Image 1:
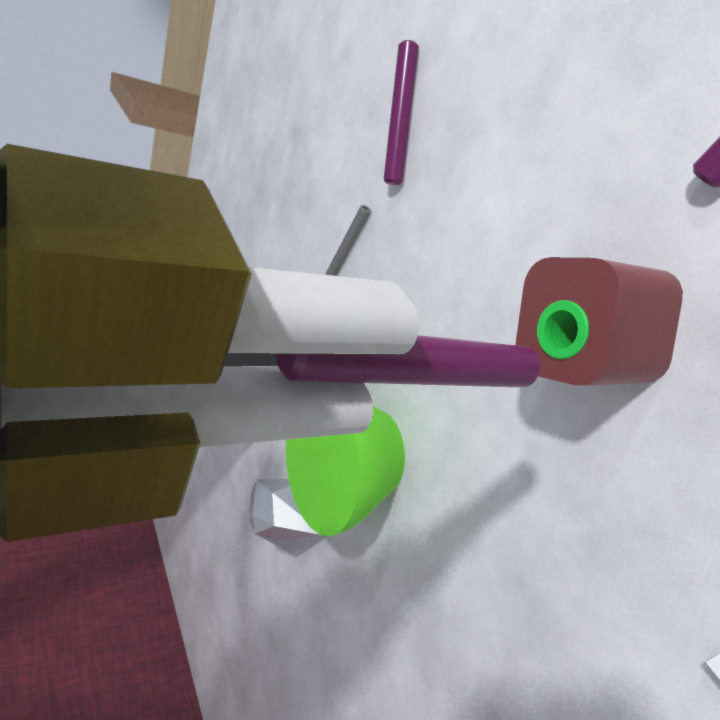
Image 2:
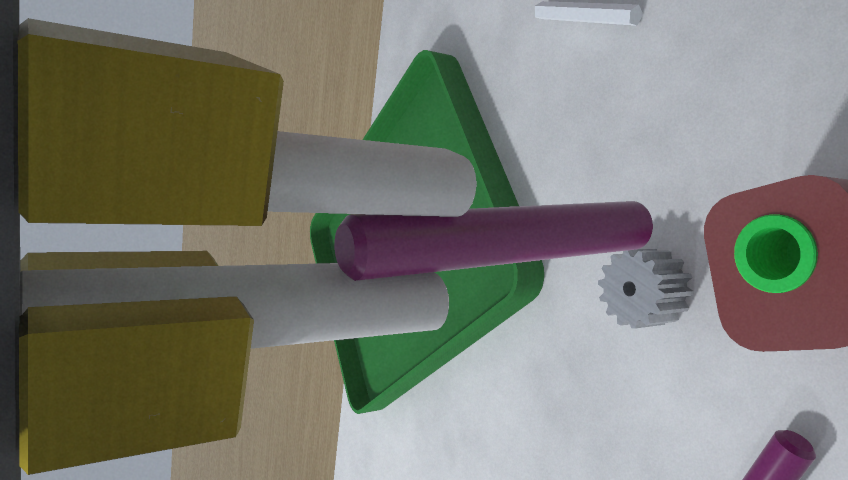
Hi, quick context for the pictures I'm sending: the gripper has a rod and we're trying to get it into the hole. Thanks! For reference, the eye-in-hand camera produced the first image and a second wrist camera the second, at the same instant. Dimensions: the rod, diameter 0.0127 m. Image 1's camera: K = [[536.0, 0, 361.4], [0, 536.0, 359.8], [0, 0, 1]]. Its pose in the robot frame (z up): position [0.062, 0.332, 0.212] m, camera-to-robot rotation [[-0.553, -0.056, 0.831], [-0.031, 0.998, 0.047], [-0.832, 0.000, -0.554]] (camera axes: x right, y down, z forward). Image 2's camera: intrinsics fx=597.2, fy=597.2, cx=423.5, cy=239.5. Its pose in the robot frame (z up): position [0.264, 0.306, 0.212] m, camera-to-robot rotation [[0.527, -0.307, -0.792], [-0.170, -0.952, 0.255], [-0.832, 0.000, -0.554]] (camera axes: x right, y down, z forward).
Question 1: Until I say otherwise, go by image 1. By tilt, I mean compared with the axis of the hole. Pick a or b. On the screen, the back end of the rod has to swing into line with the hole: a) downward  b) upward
a
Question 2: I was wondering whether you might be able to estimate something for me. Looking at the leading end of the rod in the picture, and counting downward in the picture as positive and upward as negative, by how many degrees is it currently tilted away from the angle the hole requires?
+2.9°
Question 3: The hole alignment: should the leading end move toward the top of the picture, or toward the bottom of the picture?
up
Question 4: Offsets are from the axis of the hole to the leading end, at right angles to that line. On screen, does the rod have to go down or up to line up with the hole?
Up
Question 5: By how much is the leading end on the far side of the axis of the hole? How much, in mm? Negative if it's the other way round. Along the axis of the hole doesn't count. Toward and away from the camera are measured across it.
-13.6
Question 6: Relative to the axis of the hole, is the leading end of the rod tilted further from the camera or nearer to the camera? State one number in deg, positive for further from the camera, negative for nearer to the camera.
3.1
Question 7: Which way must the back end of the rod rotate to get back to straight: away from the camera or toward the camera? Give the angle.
Away from the camera, 3.1°
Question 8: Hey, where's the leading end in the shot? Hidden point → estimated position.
(525,367)
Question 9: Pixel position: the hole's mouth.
(560,329)
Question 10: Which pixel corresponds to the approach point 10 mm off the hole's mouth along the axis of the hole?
(542,328)
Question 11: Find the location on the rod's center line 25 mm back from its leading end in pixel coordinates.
(470,363)
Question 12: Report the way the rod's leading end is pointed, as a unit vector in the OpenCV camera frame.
[0.80, 0.05, 0.60]
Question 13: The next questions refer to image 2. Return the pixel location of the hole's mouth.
(772,253)
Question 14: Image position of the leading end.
(636,225)
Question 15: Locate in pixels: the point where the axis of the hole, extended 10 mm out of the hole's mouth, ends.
(752,254)
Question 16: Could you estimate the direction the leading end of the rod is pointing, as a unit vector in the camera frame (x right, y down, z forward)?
[0.85, -0.07, 0.52]
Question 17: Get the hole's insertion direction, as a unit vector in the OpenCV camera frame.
[0.83, 0.00, 0.55]
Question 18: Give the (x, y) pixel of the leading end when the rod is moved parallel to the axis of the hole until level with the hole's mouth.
(712,226)
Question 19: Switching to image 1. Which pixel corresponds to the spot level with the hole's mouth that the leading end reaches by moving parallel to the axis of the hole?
(593,366)
